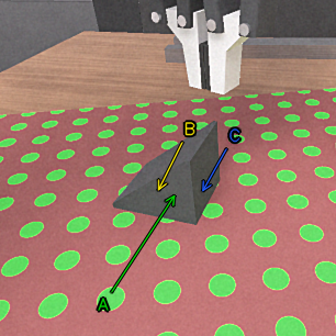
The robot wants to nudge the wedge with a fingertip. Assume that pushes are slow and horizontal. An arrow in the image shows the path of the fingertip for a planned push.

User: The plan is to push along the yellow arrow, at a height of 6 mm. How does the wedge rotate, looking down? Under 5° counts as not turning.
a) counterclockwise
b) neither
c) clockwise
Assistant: a
